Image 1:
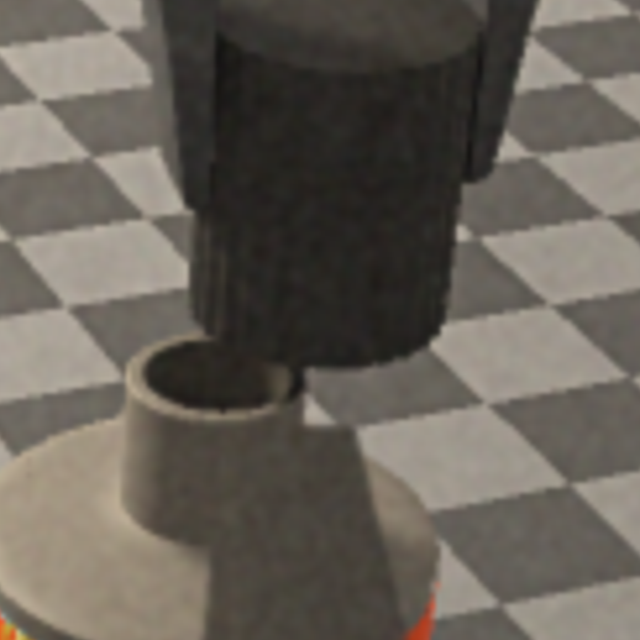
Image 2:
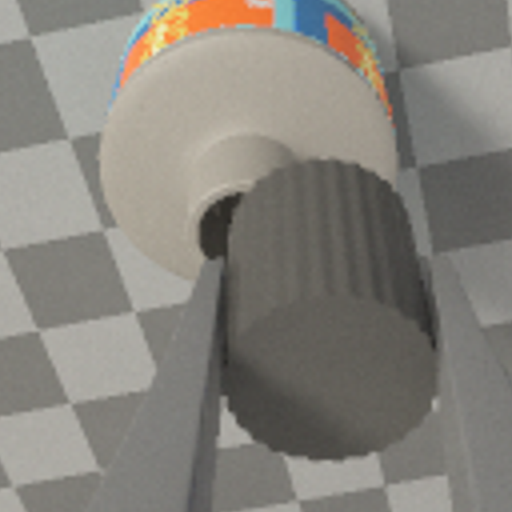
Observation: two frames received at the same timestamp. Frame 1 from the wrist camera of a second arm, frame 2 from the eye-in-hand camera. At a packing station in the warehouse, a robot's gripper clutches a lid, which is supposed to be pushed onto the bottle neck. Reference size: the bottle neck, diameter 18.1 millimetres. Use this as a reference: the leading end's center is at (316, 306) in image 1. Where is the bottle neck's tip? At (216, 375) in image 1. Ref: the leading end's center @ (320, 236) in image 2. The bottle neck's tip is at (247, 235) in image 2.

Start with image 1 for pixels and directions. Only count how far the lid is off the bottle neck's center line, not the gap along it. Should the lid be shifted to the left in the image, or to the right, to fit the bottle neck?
It should be shifted to the left.

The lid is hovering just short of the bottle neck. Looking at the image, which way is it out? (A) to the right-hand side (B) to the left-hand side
A

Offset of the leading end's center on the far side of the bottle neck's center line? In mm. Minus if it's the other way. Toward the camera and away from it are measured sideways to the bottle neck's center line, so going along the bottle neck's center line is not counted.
5.7
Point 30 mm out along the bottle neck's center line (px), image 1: (237, 96)
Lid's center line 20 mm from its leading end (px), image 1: (333, 122)
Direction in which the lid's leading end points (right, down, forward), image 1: [0.00, 0.82, 0.58]
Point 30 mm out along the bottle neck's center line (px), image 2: (243, 369)
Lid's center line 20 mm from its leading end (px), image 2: (327, 325)
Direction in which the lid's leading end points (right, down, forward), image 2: [-0.04, -0.53, 0.85]
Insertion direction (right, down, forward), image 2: [-0.04, -0.53, 0.85]
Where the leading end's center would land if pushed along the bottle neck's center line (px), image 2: (318, 216)
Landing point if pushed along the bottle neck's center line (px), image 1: (311, 354)
